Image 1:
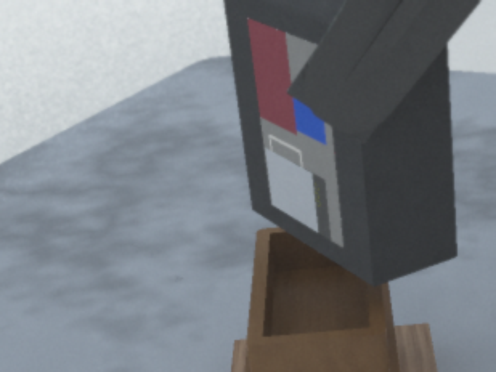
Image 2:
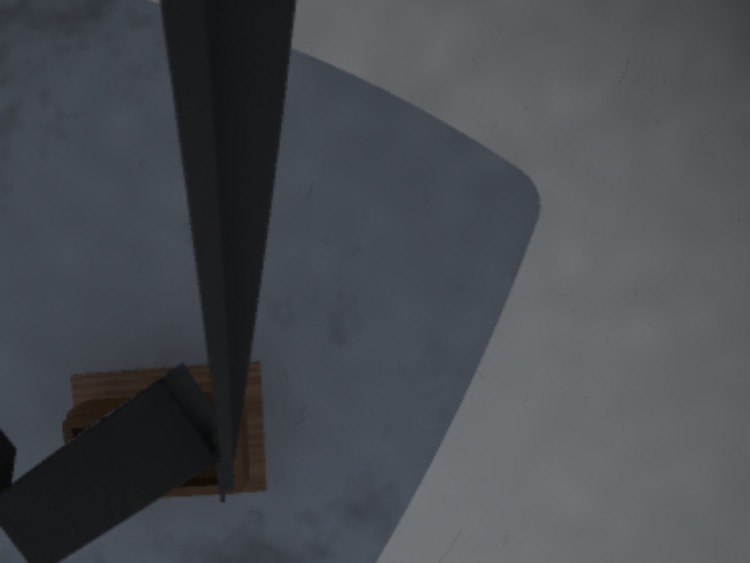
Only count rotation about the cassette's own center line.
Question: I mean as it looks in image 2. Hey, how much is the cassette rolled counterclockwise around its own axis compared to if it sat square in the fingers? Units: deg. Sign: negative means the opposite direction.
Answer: 30
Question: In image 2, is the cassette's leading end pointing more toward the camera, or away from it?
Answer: away
